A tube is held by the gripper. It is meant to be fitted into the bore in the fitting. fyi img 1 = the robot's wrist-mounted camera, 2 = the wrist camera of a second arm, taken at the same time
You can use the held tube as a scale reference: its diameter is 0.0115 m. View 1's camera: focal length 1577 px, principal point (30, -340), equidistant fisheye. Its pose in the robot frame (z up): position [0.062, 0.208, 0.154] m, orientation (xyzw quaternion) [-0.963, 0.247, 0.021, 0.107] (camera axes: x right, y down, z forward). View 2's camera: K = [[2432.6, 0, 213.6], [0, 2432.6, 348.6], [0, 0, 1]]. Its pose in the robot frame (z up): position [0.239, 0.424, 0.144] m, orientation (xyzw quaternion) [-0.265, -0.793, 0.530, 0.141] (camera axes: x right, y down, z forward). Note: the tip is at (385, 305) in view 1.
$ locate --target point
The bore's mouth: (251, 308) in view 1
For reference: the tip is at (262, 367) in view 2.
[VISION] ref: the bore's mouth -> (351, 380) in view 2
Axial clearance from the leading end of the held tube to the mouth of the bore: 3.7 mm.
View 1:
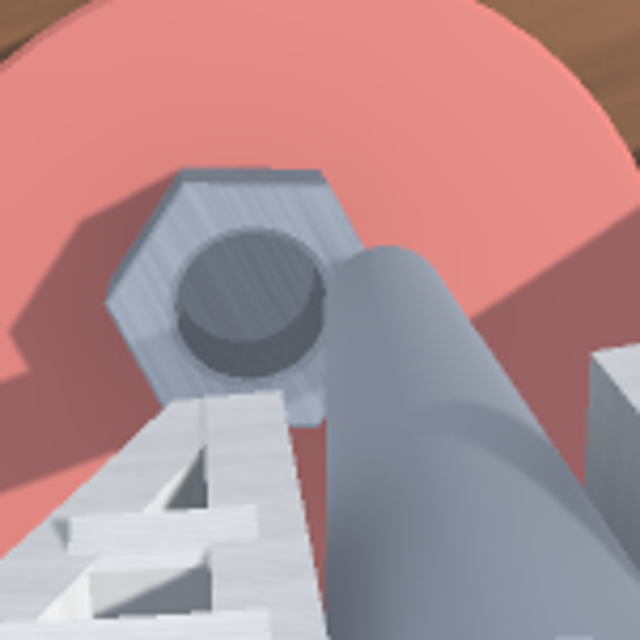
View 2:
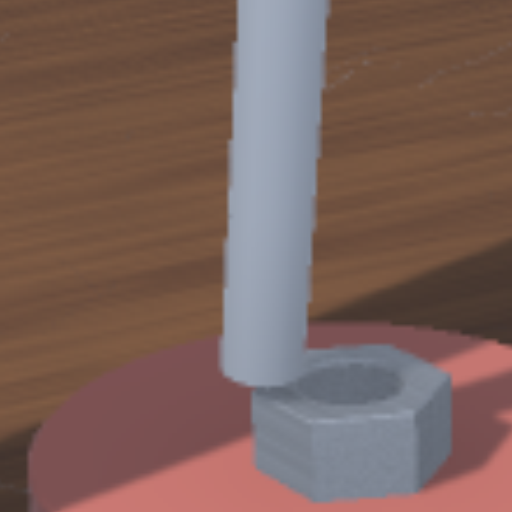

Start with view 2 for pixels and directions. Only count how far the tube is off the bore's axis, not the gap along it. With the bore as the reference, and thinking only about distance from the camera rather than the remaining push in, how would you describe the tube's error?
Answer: Closer to the camera than the target
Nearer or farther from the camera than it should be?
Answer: nearer
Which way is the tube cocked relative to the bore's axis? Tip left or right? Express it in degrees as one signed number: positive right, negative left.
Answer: -5.6
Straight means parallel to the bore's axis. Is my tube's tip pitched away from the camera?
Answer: Yes.
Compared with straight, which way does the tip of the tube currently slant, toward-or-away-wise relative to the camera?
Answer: Away from the camera
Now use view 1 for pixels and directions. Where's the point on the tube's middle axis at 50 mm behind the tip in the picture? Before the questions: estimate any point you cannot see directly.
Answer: (416, 405)
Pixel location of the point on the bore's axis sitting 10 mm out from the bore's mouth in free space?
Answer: (256, 331)
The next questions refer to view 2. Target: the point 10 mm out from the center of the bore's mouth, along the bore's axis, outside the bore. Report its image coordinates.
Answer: (348, 314)
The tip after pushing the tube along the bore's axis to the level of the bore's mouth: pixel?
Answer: (263, 391)
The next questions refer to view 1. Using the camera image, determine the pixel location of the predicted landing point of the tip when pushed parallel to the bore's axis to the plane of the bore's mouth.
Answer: (380, 297)
